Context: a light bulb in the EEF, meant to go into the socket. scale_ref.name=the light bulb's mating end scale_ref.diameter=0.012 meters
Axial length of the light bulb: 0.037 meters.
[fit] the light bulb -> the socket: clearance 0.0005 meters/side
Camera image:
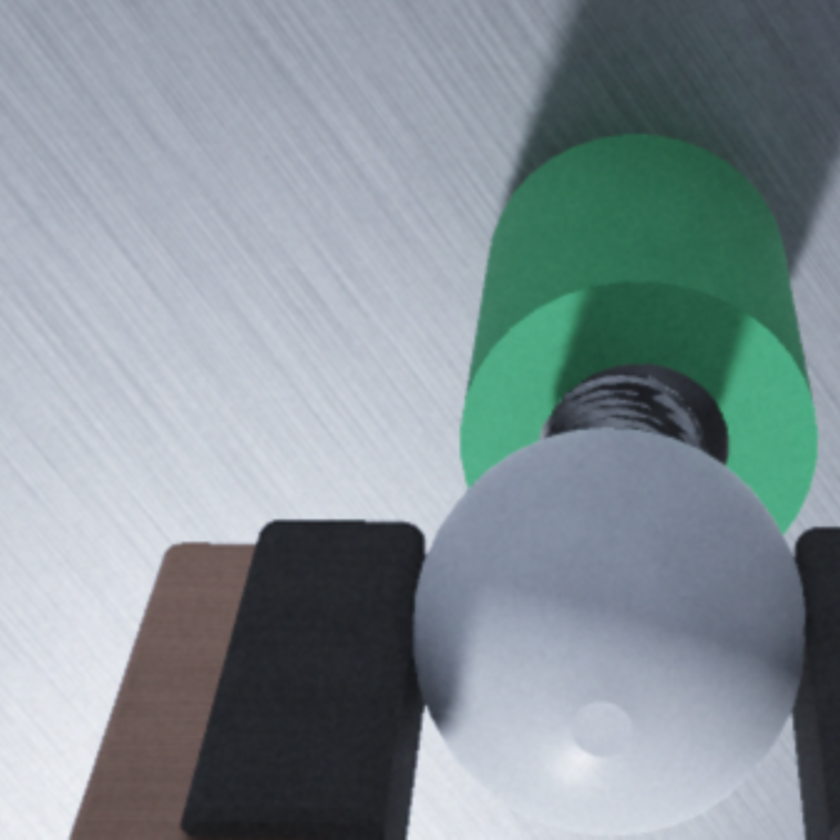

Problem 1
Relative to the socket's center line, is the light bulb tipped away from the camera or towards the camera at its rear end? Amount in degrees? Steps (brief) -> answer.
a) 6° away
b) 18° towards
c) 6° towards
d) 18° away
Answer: Leading end at (622, 449)
30 mm back along its center line: (606, 662)
If it were straight, that would be at (622, 712)
The difference has a component of 48.5 px towards the camera
At about 15.35 px/mm, that's 48.5 / 15.35 = 3.2 mm
Its rear end leans asin(3.2 / 30) = 6° that way, so its leading end points away from the camera
=> c
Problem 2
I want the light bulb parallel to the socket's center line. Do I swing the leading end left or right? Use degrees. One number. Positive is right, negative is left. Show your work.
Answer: Leading end at (622, 449)
30 mm back along its center line: (606, 662)
If it were straight, that would be at (622, 712)
The difference has a component of 15.1 px left
At about 18.01 px/mm, that's 15.1 / 18.01 = 0.8 mm
Its rear end leans asin(0.8 / 30) = 2° that way, so its leading end points right
=> -2
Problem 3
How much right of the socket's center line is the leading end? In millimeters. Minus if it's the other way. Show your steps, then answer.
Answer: Leading end at (622, 449), socket at (638, 445)
Gap along the axis ≈ 1.8 mm
Pushed straight in, it lands at (622, 437)
Its miss has a component of 15.8 px left
Scale that way ≈ 14.1 px/mm
Offset = 15.8 / 14.1 = 1.1 mm
=> -1.1
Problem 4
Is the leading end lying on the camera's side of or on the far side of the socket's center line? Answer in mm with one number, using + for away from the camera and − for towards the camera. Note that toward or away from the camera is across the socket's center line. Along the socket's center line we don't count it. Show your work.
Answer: Leading end at (622, 449), socket at (638, 445)
Gap along the axis ≈ 1.8 mm
Pushed straight in, it lands at (622, 437)
Its miss has a component of 8.5 px towards the camera
Scale that way ≈ 12.57 px/mm
Offset = 8.5 / 12.57 = 0.7 mm
=> -0.7
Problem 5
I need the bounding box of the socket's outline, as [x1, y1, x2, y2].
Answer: [548, 363, 729, 525]
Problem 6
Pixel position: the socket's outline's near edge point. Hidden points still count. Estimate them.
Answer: (638, 363)
